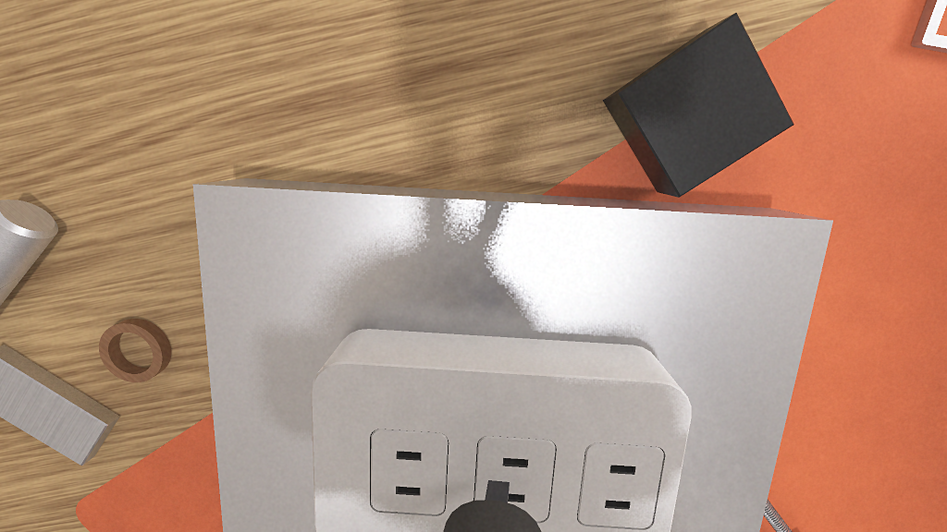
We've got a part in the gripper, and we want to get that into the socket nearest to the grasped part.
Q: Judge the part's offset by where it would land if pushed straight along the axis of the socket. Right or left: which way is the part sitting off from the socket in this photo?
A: left
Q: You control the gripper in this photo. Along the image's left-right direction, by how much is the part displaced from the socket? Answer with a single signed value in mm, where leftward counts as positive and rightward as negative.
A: +5 mm
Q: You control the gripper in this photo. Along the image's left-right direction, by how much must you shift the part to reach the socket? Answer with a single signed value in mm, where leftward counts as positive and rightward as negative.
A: -5 mm
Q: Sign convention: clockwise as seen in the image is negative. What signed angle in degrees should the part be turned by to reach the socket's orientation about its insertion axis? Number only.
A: -3
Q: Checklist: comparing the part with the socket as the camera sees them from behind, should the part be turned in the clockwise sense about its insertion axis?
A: Yes
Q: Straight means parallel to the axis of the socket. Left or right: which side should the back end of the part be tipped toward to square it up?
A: Right
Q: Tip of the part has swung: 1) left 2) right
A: 2
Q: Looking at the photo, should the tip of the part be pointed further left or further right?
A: It should be pointed further left.
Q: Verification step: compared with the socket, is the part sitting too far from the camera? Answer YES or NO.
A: YES
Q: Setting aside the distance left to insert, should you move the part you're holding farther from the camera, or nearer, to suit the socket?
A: Nearer
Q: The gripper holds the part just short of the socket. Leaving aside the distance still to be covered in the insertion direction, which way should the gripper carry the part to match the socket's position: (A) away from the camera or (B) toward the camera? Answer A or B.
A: B
